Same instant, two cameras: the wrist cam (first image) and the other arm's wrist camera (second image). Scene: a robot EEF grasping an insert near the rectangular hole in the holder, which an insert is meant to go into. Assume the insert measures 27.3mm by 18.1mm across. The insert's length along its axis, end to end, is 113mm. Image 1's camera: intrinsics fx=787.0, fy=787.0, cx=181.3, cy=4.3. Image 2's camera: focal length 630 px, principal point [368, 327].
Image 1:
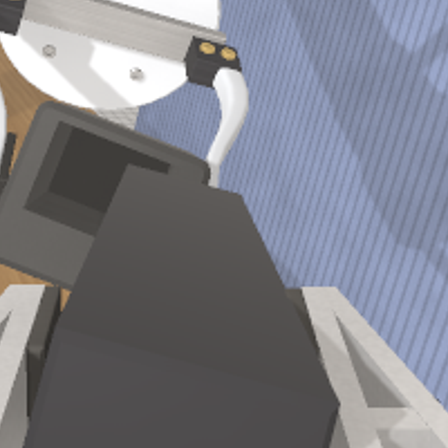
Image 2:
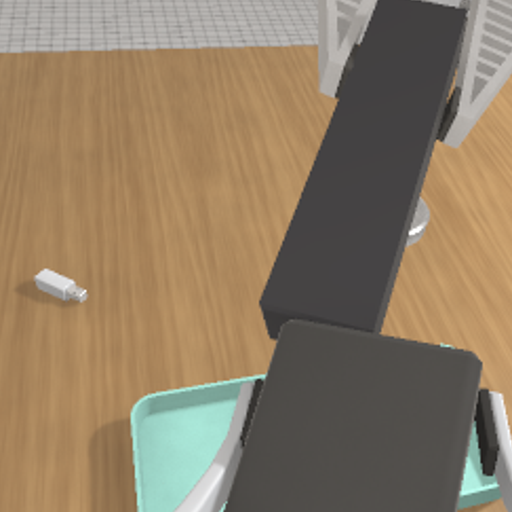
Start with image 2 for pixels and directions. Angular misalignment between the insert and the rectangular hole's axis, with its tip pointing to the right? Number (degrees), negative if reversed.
-2

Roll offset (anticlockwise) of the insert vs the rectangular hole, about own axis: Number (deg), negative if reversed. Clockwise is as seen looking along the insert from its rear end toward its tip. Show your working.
Across its tip, its midline runs from [266, 324] to [367, 350]
Matched to the rectangular hole, that would run from [267, 327] to [367, 347]
So it's rolled about 6° anticlockwise
=> 6

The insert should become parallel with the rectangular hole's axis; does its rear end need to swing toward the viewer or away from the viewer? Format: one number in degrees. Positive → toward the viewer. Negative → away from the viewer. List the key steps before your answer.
Tip at [316, 337]
50 mm back along its center line: [370, 177]
If it were straight, that would be at [366, 166]
The difference has a component of 9.2 px away from the viewer
At about 2.13 px/mm, that's 9.2 / 2.13 = 4.3 mm
Its rear end leans asin(4.3 / 50) = 5° that way, so its tip points toward the viewer
=> 5

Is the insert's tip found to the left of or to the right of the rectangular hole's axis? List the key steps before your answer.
Tip at [316, 337], rectangular hole at [388, 355]
Gap along the axis ≈ 1.1 mm
Pushed straight in, it lands at [315, 341]
Its miss has a component of 74.4 px to the left
Scale that way ≈ 4.23 px/mm
Offset = 74.4 / 4.23 = 17.6 mm
=> Left

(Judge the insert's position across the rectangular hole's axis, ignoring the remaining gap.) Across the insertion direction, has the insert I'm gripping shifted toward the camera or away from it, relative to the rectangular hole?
It has shifted away from the camera.

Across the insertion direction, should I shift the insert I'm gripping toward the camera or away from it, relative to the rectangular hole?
I should shift it toward the camera.

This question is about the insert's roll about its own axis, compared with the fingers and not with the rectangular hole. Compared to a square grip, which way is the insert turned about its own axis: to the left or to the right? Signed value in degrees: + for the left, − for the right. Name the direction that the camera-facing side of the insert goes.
14
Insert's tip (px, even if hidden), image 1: [174, 216]
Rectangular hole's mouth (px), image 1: [102, 188]
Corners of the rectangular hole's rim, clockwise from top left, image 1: [59, 120], [180, 168], [146, 257], [23, 208]
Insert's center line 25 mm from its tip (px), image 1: [174, 241]
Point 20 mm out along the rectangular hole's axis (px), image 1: [98, 196]
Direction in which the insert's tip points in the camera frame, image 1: [-0.01, 0.07, 1.00]
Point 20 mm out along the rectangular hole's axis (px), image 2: [407, 280]
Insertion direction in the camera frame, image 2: [-0.24, 0.91, -0.35]
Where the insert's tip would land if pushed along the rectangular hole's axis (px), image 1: [174, 215]
